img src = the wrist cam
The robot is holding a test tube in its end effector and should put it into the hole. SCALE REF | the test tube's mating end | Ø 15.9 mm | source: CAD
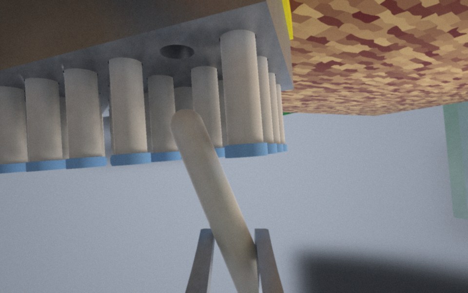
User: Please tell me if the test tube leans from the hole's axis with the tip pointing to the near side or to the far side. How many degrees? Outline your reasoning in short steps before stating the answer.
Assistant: If it were straight, the test tube would be seen about 80° from end-on
It's seen about 76° from end-on
Its rear end leans 80 - 76 = 4° to the near side, so its tip points to the far side
So: 4° to the far side
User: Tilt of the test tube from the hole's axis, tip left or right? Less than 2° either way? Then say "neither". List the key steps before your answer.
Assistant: Tip at (180, 110)
50 mm back along its center line: (221, 208)
If it were straight, that would be at (187, 216)
The difference has a component of 33.6 px right
At about 2.15 px/mm, that's 33.6 / 2.15 = 15.6 mm
Its rear end leans asin(15.6 / 50) = 18° that way, so its tip points left
So: Left
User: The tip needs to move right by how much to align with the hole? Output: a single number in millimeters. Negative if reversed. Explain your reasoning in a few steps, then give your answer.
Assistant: Tip at (180, 110), hole at (177, 52)
Gap along the axis ≈ 29.3 mm
Pushed straight in, it lands at (176, 49)
Its miss has a component of 0.9 px left
Scale that way ≈ 2.12 px/mm
Offset = 0.9 / 2.12 = 0.4 mm
So: +0.4
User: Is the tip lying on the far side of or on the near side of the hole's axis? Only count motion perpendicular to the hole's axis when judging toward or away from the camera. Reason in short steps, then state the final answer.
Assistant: Tip at (180, 110), hole at (177, 52)
Gap along the axis ≈ 29.3 mm
Pushed straight in, it lands at (176, 49)
Its miss has a component of 2.6 px to the near side
Scale that way ≈ 0.87 px/mm
Offset = 2.6 / 0.87 = 3.0 mm
So: Near side
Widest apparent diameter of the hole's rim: 35 px
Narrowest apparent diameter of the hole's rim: 14 px
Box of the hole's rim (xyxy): [159, 44, 194, 58]
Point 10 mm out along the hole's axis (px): (178, 72)
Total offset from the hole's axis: 3.0 mm
